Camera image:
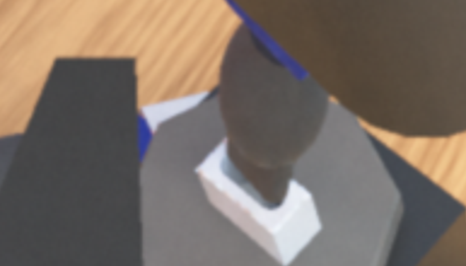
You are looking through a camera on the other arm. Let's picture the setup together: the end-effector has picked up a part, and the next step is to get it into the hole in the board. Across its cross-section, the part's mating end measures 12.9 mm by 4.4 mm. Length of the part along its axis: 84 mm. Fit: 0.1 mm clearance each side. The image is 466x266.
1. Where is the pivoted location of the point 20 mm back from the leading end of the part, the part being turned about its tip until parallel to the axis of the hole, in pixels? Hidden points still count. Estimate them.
x=234, y=112
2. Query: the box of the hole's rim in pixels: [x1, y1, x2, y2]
[219, 151, 285, 210]
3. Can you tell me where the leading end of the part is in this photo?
x=256, y=172
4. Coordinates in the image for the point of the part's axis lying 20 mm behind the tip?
x=268, y=113
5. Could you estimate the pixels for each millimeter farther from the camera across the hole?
5.7
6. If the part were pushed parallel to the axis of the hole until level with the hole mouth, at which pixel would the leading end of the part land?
x=262, y=189
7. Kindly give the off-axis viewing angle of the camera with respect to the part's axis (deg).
26
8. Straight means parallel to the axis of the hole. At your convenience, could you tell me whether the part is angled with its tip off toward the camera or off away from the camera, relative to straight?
Away
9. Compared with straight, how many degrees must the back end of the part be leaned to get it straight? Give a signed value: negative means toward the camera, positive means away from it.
+5°
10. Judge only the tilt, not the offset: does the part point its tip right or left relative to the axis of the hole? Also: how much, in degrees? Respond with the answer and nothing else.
14 degrees left
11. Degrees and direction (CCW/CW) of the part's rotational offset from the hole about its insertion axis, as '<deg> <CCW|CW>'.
6 CW
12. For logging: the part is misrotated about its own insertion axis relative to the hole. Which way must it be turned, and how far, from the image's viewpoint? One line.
counterclockwise 6 degrees
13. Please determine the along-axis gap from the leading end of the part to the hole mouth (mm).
6.5
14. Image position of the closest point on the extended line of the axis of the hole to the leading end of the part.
x=245, y=162
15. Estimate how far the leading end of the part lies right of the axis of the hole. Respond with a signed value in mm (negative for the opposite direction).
+1.0
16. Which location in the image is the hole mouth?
x=252, y=180
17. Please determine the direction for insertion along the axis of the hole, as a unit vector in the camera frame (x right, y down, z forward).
[0.23, 0.63, 0.74]
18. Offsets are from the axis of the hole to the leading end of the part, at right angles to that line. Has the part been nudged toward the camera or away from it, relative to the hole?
Toward it
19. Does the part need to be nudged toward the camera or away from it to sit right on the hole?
Away from it
